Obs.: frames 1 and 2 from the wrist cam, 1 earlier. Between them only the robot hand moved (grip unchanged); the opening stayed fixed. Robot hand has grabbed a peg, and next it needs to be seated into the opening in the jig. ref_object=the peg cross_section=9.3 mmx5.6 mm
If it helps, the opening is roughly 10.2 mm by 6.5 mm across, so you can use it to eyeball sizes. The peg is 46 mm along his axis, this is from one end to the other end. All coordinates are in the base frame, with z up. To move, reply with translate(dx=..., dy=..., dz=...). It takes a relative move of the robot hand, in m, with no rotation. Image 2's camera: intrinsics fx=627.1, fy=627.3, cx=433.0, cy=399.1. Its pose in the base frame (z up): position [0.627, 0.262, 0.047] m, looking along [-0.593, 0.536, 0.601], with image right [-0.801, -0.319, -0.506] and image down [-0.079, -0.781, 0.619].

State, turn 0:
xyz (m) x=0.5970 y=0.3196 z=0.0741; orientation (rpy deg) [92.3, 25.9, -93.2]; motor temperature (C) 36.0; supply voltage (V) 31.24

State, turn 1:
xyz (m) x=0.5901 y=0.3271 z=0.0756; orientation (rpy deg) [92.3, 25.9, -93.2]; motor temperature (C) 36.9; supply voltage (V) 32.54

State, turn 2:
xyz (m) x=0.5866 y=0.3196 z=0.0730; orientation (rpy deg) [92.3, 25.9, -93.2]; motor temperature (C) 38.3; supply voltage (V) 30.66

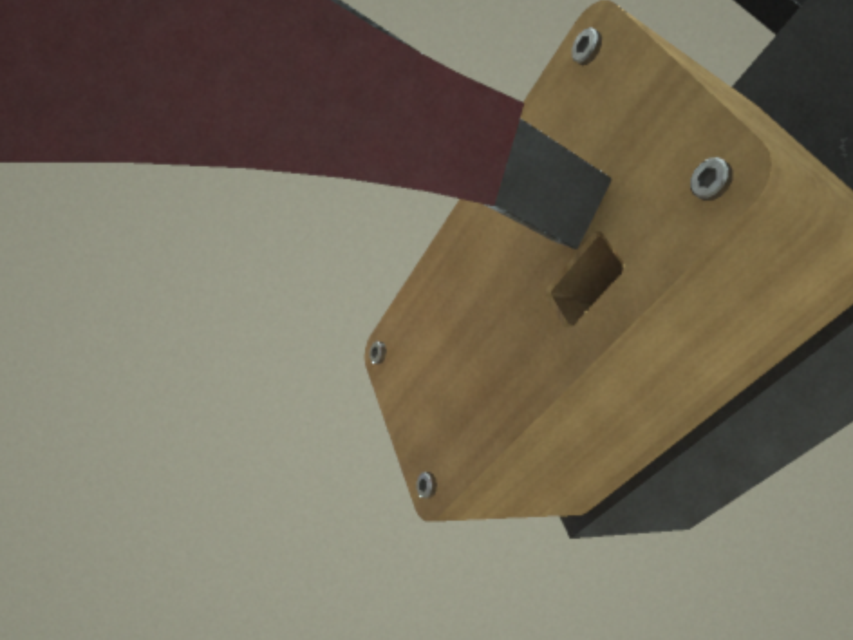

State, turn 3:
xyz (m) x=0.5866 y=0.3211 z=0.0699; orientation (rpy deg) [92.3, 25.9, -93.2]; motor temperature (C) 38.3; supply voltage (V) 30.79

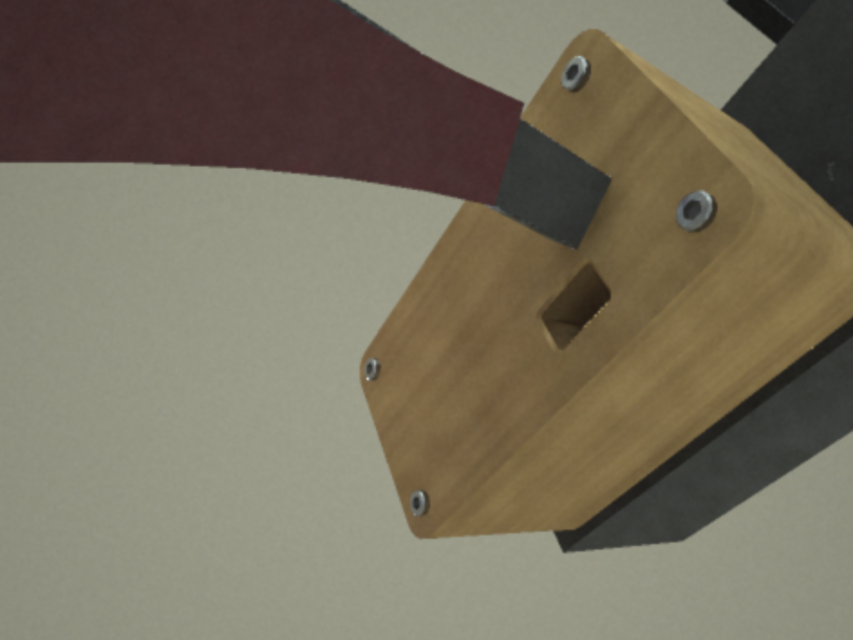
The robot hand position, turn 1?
x=0.5901 y=0.3271 z=0.0756
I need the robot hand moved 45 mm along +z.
translate(dx=0.0000, dy=0.0000, dz=0.0450)
